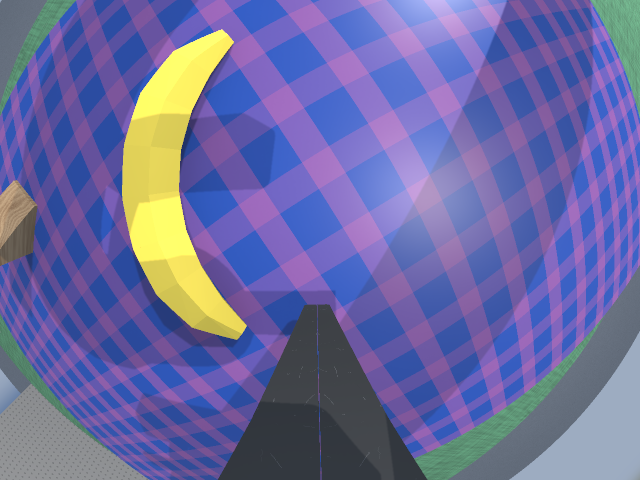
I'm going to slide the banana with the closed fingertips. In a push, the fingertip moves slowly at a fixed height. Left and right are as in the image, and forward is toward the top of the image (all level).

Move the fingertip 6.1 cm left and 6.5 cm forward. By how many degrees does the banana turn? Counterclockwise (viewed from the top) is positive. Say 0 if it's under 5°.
10
